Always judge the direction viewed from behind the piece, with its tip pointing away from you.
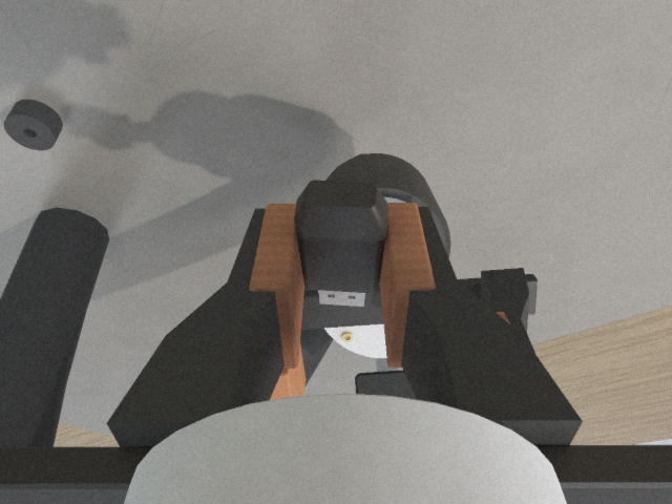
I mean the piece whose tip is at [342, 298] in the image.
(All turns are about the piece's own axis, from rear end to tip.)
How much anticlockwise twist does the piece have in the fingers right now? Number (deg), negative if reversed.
-5

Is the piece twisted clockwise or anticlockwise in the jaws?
Clockwise
